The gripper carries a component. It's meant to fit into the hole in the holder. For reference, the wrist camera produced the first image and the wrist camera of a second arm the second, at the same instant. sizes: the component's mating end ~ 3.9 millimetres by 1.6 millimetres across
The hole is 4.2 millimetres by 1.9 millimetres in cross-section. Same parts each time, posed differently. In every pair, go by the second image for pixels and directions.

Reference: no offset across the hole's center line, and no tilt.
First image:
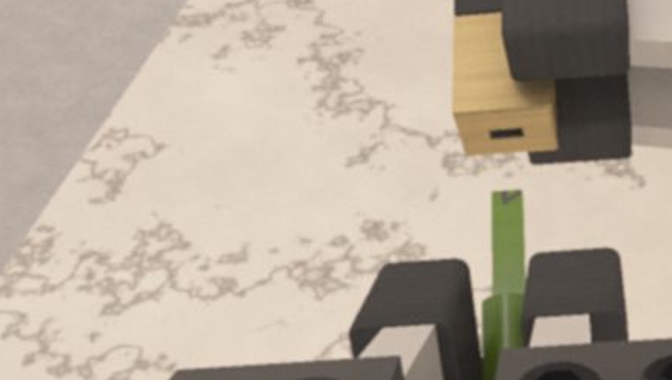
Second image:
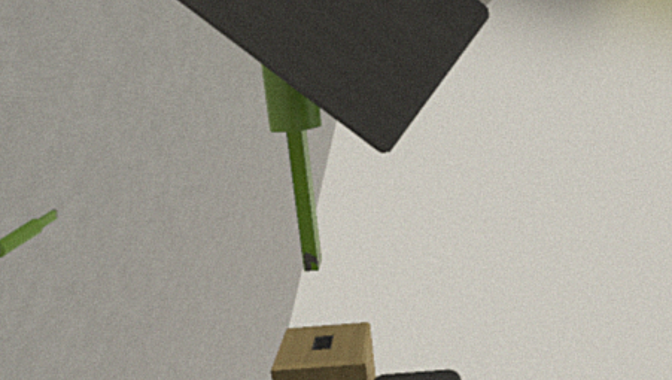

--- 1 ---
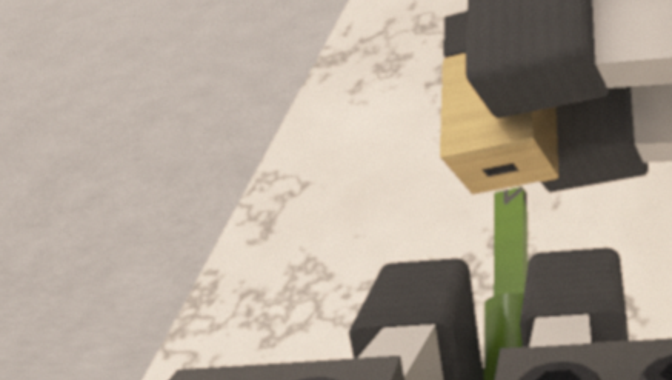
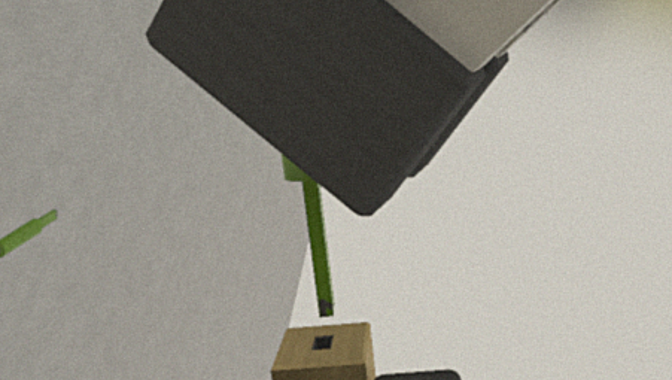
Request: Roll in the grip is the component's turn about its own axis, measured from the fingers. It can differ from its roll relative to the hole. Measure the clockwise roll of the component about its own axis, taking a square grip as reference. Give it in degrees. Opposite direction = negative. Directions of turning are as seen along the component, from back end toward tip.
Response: -17
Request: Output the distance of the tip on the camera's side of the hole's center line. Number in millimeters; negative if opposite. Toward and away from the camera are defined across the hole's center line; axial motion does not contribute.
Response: 2.0
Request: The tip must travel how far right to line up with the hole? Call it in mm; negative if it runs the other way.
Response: -0.9
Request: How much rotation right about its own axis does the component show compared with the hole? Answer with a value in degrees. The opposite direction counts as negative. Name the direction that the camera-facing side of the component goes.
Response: 3
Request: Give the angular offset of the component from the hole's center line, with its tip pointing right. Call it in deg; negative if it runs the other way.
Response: 0
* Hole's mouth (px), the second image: (322, 342)

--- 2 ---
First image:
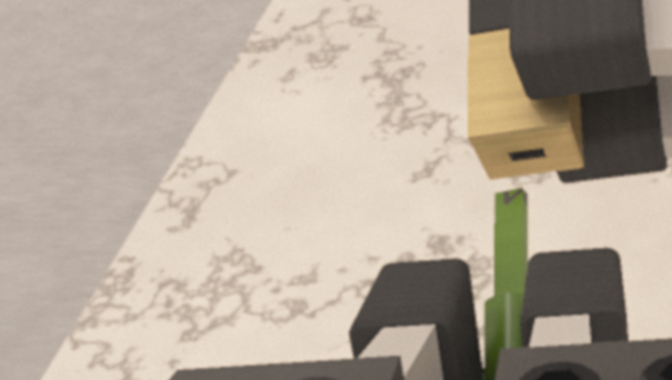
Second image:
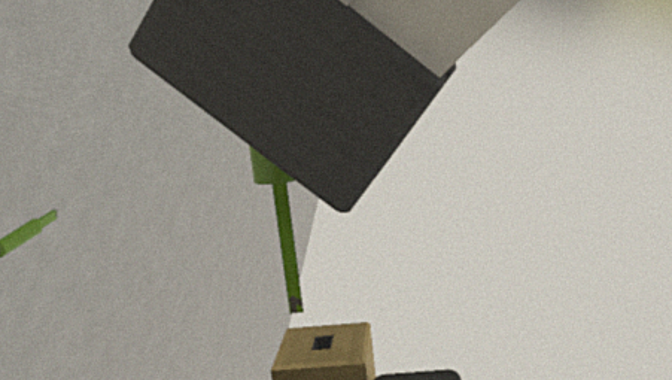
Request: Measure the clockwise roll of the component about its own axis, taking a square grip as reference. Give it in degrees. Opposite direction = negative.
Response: -16
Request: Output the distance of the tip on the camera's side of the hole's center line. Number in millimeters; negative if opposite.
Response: -3.3
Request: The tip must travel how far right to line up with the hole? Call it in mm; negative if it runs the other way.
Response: 2.5
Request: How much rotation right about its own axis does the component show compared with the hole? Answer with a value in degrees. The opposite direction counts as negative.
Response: 10
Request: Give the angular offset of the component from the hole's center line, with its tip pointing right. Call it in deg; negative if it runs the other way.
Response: 0
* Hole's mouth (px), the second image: (322, 342)

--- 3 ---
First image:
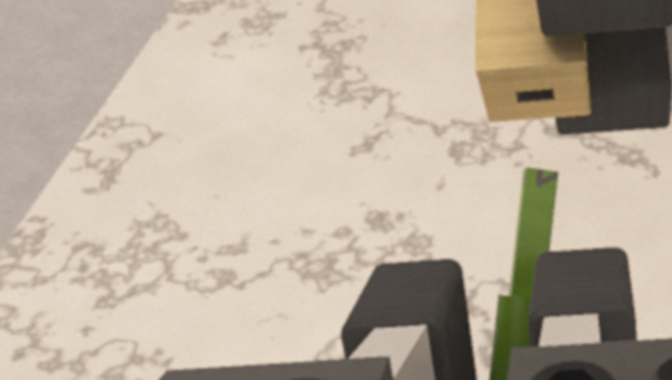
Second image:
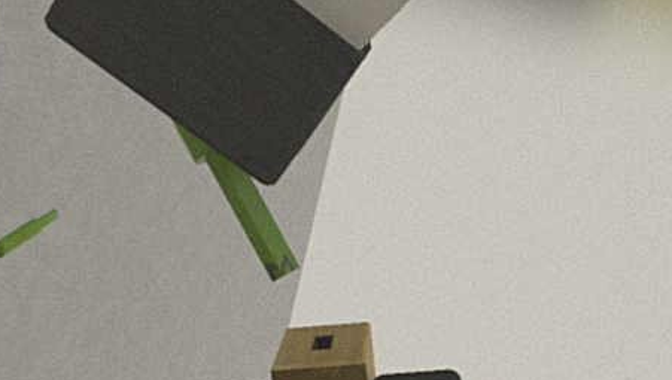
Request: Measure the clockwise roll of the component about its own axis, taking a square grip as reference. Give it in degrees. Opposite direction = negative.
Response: 17
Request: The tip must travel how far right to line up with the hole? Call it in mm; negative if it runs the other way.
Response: 3.1
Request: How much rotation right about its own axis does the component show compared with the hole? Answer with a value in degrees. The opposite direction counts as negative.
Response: -19
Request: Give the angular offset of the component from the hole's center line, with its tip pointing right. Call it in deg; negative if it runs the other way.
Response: 21
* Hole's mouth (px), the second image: (322, 342)
